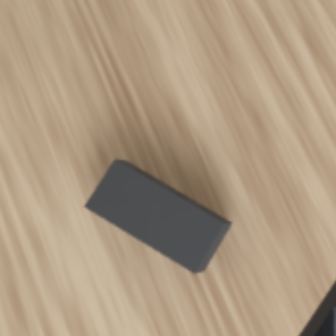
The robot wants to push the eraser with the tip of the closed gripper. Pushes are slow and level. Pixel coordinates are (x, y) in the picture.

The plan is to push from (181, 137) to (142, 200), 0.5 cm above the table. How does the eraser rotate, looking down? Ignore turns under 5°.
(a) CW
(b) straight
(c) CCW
c
